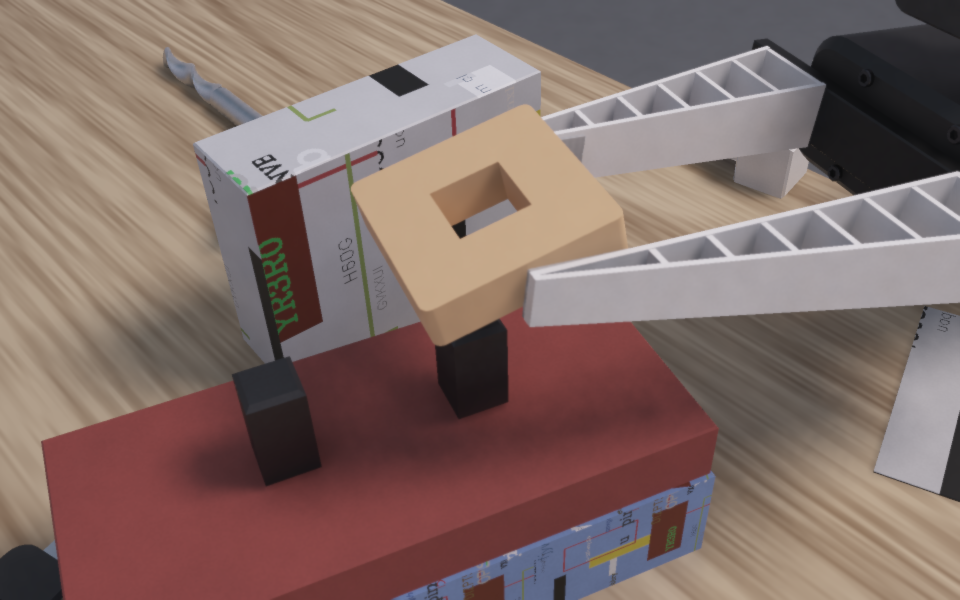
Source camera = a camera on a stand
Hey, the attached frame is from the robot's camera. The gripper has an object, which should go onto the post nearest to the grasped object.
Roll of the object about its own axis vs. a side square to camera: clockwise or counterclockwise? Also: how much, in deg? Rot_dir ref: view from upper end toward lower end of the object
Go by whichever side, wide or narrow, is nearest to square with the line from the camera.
14 degrees counterclockwise
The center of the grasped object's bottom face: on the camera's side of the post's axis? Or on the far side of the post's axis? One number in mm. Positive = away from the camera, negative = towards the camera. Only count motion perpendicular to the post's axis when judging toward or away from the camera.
0.6
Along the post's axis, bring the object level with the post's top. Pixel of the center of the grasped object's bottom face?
[492, 314]
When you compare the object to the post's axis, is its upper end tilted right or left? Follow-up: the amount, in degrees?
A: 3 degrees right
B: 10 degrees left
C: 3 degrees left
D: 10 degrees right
B
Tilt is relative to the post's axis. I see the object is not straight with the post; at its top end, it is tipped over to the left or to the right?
It is tipped to the left.
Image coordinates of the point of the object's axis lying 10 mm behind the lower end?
[481, 205]
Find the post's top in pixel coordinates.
[469, 316]
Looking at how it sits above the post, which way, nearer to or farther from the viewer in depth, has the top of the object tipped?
Toward the viewer
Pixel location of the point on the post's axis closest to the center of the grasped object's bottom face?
[465, 238]
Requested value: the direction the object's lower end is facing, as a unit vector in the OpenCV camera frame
[0.21, 0.64, 0.74]
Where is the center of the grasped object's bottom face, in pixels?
[490, 236]
